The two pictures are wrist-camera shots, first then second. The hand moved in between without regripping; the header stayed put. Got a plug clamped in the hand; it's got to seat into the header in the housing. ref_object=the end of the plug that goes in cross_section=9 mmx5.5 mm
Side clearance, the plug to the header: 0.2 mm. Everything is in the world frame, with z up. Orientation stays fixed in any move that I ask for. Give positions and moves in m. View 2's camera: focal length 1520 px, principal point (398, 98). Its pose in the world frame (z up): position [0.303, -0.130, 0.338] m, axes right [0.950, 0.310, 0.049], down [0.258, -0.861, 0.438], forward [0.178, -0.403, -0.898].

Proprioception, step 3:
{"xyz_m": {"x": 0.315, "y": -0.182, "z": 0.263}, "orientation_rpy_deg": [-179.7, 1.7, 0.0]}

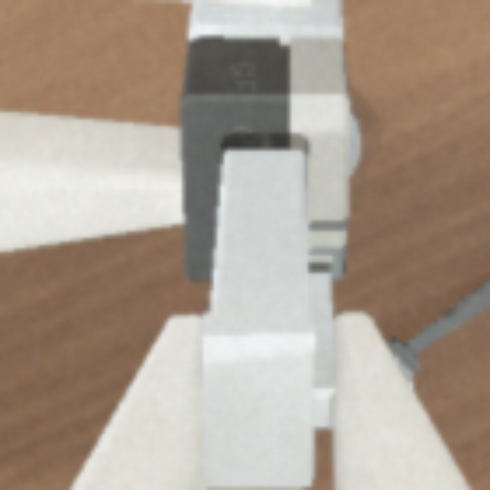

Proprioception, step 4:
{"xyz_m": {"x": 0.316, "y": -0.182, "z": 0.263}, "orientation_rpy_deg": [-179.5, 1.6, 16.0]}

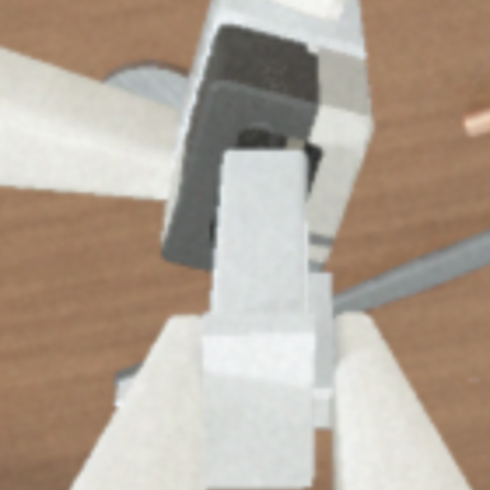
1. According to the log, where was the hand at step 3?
{"x": 0.315, "y": -0.182, "z": 0.263}
